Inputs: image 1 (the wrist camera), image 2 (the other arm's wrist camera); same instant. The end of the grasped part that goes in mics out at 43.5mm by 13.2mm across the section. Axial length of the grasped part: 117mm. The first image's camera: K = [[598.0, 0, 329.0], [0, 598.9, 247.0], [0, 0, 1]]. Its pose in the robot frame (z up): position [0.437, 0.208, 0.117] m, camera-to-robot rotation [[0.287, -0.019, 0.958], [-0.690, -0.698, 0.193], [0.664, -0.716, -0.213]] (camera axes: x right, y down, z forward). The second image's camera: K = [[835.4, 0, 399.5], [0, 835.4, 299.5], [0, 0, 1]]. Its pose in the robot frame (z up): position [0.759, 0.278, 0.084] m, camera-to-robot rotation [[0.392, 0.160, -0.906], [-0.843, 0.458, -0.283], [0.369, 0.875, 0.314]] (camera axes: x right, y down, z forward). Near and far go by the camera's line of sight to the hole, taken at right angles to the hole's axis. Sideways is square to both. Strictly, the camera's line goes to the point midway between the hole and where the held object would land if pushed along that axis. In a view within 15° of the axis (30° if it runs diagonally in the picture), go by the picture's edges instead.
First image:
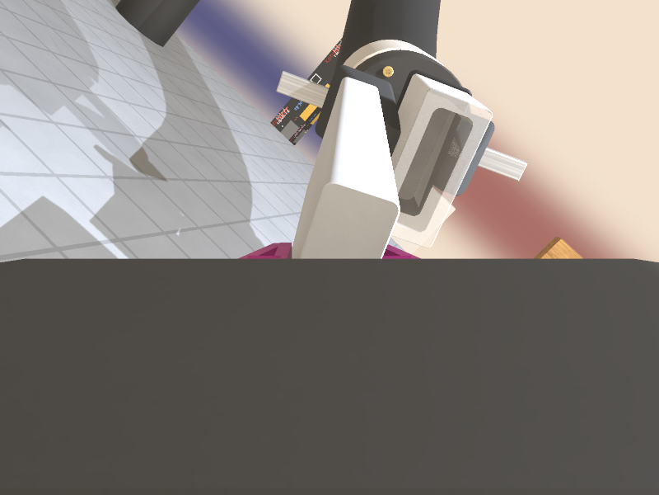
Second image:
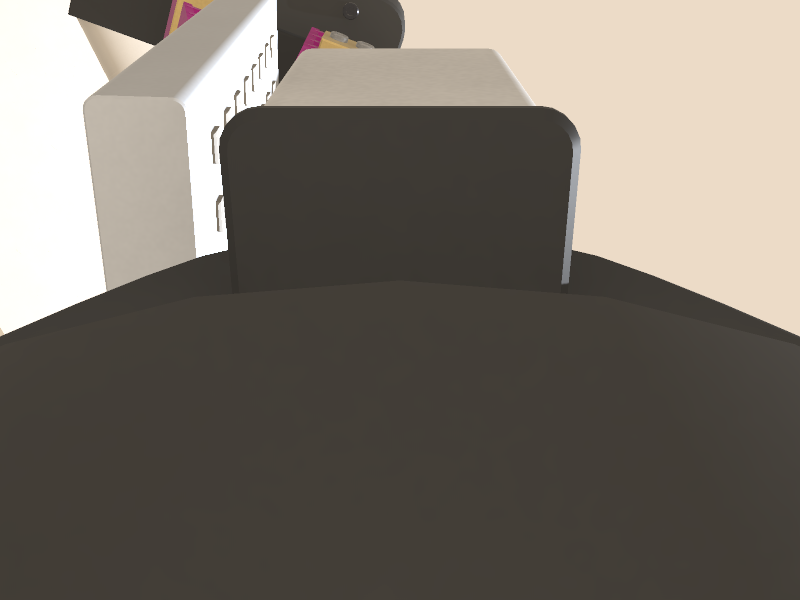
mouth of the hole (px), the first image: [429, 172]
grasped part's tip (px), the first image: [341, 141]
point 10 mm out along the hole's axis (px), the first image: [434, 180]
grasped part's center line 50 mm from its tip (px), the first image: [336, 185]
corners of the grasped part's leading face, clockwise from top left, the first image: [343, 75], [379, 87], [339, 202], [305, 191]
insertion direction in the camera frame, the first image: [0.00, -0.39, 0.92]
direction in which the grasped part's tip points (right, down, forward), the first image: [0.04, -0.40, 0.91]
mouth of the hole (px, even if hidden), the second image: [400, 259]
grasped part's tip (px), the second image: [150, 256]
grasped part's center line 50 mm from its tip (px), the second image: [210, 151]
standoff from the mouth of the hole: 0.9 mm
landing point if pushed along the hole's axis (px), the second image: [148, 259]
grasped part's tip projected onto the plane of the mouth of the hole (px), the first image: [341, 140]

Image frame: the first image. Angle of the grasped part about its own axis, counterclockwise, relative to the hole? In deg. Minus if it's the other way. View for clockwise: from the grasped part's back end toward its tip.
2

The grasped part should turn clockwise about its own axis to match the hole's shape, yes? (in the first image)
yes

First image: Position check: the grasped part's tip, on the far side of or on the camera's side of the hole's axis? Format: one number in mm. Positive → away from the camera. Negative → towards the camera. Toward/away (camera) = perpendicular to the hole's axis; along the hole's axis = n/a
-22.1

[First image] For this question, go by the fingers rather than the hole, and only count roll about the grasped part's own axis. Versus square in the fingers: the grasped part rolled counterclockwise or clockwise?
clockwise

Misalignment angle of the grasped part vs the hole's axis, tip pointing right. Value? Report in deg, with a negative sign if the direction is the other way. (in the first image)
3

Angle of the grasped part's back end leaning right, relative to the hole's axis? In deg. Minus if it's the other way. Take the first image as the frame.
-3

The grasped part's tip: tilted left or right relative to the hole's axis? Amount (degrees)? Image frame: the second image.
right, 3°

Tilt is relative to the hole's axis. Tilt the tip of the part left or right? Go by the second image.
Left

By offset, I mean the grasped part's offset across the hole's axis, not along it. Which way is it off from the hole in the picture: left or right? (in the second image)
Left

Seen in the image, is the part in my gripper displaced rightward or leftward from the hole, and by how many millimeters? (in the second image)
Leftward, 31.7 mm
